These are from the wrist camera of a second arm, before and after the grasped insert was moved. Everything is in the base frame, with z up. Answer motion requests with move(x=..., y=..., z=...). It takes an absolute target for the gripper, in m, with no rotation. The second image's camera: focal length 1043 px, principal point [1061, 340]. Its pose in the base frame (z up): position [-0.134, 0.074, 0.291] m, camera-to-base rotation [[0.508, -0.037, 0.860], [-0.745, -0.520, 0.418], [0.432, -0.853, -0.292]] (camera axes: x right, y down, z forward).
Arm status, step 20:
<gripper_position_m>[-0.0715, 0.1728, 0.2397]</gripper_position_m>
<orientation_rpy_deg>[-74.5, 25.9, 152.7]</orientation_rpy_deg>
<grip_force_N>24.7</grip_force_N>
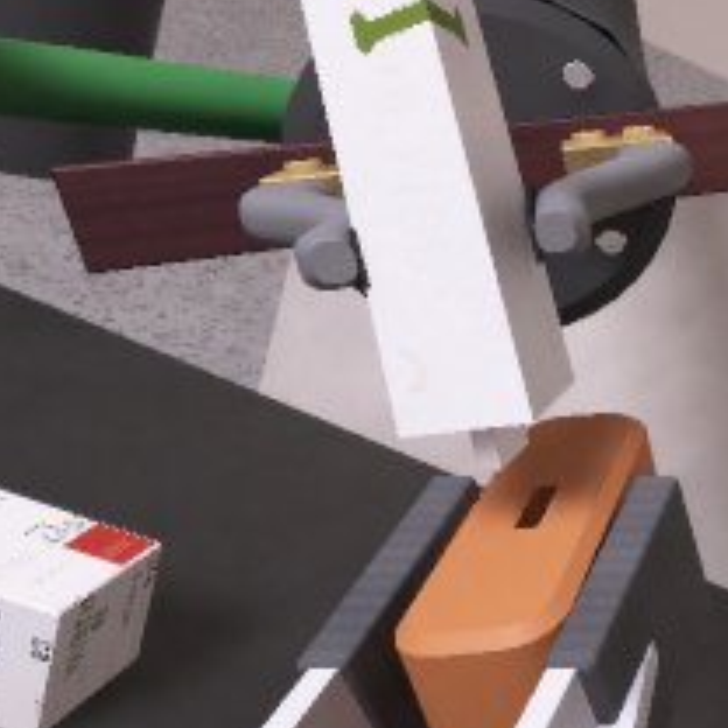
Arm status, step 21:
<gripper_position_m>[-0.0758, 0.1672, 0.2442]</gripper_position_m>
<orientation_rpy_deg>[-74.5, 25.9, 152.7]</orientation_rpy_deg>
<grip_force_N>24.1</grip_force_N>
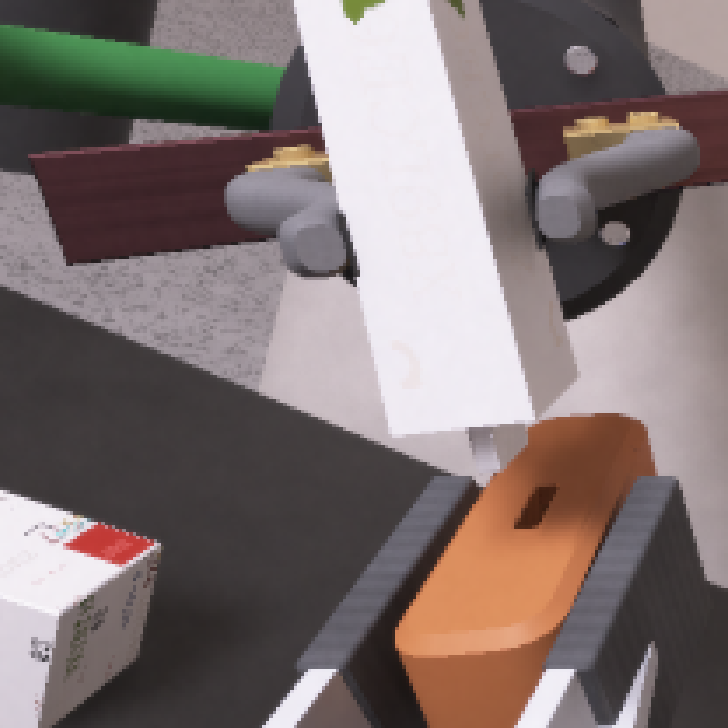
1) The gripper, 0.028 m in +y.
move(x=-0.0758, y=0.1952, z=0.2442)
